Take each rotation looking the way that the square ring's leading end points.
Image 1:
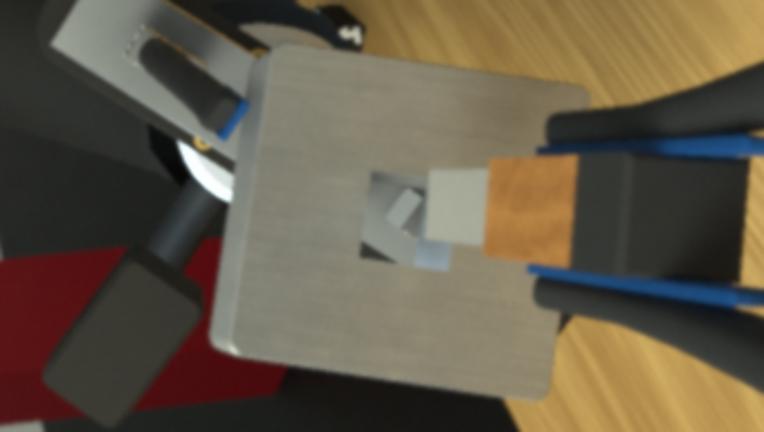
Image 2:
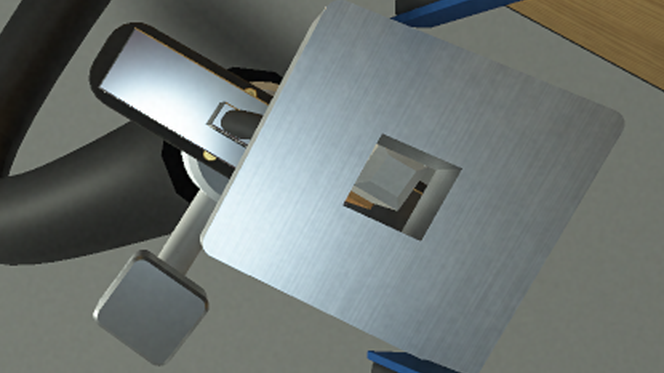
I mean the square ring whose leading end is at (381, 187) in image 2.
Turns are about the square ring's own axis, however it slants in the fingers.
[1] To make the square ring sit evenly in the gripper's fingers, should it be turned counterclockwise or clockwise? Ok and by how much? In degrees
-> Counterclockwise, 24°
